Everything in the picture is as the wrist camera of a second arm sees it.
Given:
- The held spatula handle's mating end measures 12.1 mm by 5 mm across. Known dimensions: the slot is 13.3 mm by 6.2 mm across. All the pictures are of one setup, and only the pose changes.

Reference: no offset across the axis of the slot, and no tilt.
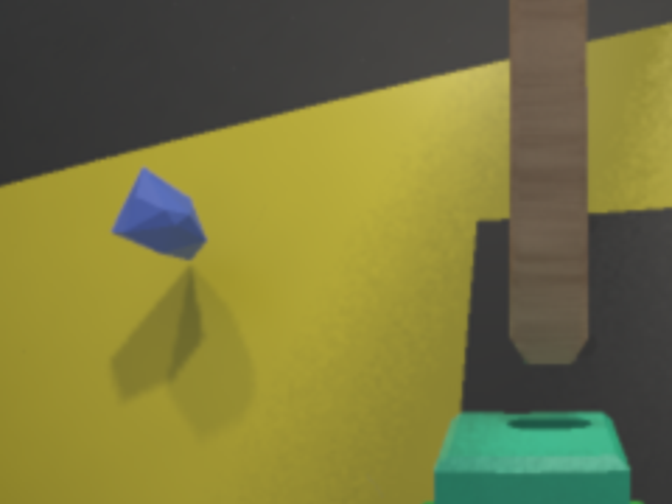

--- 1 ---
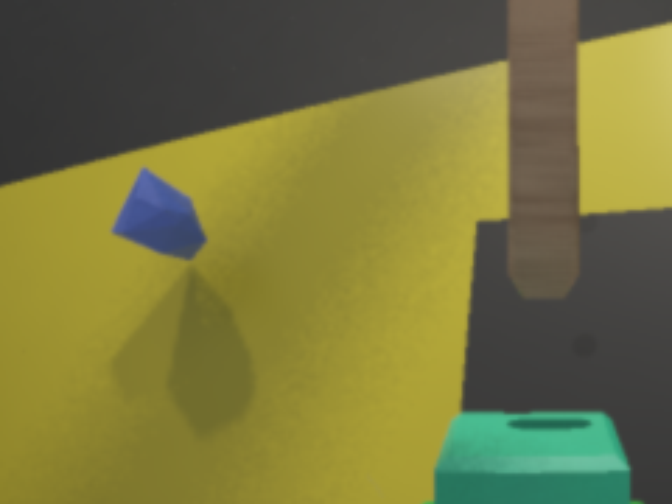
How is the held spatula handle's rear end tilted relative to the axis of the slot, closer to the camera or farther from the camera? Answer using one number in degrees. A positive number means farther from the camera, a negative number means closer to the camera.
0
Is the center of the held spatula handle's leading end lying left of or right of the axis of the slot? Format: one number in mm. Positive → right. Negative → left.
-0.9
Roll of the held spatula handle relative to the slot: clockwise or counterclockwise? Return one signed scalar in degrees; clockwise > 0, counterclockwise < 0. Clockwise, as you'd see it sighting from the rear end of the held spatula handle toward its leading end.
4
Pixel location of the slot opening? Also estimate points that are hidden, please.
(549, 423)
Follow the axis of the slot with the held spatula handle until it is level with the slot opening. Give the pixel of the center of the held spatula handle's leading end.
(544, 404)

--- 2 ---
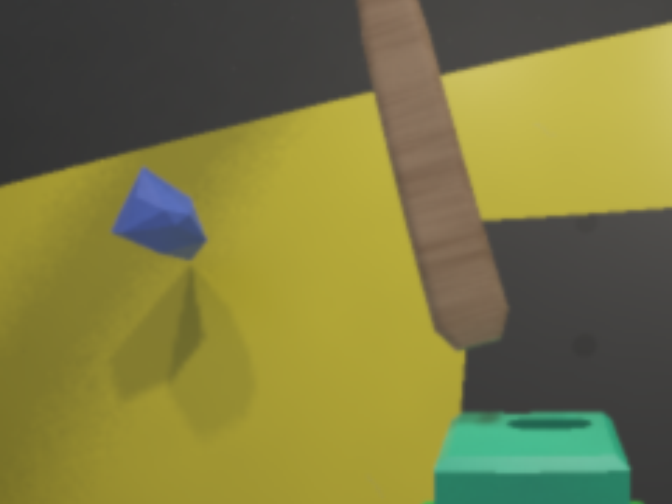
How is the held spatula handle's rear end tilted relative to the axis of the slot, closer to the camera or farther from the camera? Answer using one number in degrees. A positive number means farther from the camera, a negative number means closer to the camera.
19
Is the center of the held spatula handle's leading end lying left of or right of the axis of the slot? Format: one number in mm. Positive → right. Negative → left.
-10.9
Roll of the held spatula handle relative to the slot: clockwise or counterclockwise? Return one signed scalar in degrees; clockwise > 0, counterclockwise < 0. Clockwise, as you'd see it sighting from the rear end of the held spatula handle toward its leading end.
-1
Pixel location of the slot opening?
(549, 423)
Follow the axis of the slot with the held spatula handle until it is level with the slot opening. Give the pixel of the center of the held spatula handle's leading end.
(479, 424)

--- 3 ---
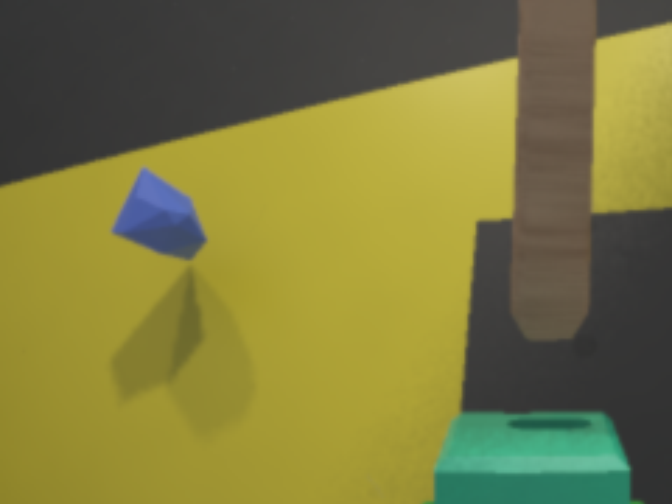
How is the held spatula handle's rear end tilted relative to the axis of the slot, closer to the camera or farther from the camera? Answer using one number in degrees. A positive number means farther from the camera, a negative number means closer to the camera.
-2
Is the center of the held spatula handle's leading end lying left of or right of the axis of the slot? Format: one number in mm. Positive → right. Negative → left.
0.0
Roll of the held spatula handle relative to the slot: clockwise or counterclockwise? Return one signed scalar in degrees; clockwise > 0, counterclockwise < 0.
-15
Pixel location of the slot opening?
(549, 423)
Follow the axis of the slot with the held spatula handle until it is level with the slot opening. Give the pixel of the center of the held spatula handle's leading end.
(549, 427)

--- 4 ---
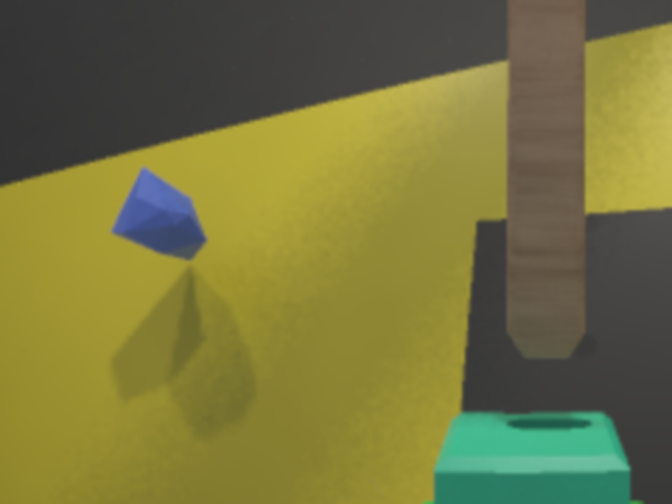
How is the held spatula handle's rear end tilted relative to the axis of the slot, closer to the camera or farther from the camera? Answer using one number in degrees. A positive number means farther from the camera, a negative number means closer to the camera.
0
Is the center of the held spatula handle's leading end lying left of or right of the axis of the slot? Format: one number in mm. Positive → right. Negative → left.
-0.4
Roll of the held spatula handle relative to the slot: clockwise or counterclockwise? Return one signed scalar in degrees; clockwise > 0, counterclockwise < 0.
0
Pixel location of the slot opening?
(549, 423)
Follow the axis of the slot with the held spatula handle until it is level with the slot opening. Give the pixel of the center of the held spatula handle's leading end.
(546, 423)

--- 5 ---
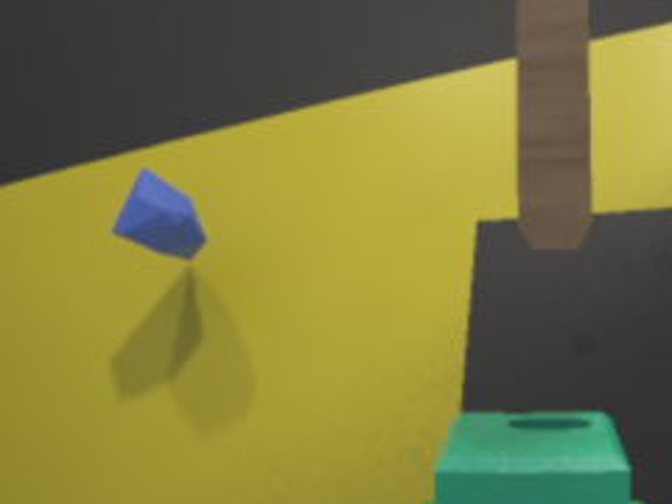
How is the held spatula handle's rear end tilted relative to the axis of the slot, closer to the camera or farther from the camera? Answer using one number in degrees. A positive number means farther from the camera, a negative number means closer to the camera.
3
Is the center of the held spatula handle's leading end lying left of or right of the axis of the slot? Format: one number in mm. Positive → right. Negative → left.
0.9
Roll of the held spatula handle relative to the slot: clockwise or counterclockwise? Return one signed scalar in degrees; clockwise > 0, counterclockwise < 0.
22
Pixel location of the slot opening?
(549, 423)
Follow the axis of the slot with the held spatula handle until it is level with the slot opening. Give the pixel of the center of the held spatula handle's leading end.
(555, 420)

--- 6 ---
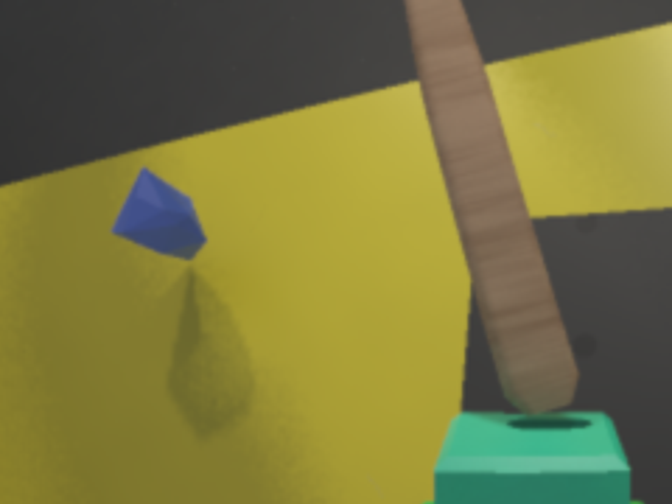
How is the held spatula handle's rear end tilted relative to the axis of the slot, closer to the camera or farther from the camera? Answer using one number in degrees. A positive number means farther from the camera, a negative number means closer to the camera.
14
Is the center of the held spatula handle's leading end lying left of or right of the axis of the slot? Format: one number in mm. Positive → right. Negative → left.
0.0
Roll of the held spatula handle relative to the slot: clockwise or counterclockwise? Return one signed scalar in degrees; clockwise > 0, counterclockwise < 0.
-8
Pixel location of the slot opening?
(549, 423)
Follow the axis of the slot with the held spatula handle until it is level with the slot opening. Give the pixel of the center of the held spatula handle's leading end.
(549, 424)

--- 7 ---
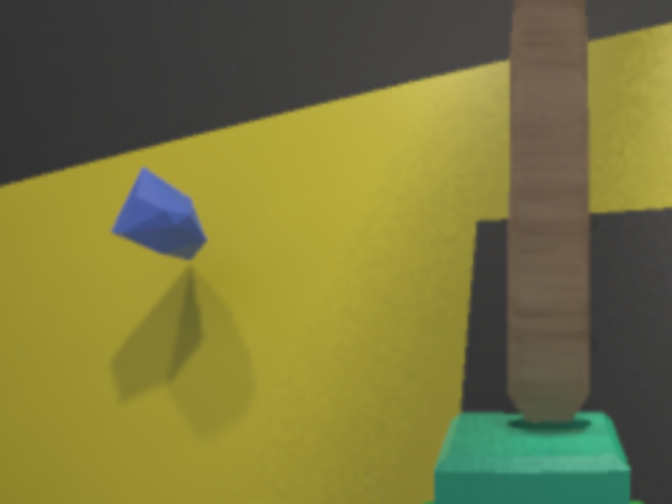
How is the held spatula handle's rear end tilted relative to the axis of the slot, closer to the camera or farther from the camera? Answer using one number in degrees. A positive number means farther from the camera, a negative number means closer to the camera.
3
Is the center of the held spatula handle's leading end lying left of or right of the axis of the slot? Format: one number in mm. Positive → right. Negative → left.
-0.1
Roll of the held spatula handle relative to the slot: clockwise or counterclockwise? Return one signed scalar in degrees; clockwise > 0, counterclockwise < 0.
-5
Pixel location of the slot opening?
(549, 423)
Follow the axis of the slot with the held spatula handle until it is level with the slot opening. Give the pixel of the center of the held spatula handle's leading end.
(549, 432)
